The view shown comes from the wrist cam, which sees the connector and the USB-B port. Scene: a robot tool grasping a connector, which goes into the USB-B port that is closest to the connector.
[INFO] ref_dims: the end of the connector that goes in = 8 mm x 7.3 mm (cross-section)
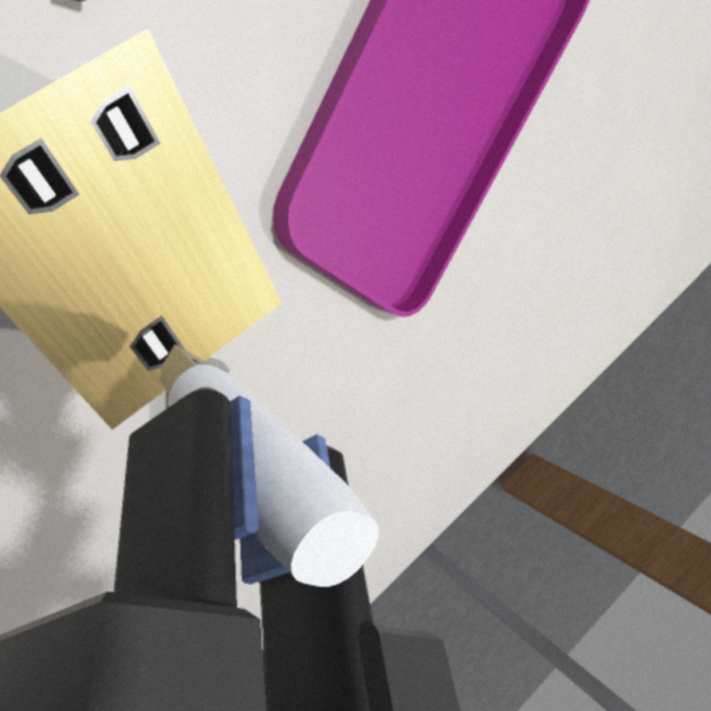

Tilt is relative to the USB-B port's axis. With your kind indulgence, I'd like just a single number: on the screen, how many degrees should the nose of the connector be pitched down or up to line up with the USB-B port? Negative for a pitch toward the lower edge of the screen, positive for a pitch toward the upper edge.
-4°

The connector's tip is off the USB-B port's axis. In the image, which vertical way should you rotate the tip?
Down

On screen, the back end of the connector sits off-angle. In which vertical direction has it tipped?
Down

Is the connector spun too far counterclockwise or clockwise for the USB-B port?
Counterclockwise

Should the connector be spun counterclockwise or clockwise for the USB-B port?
Clockwise

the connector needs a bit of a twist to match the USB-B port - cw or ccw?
cw
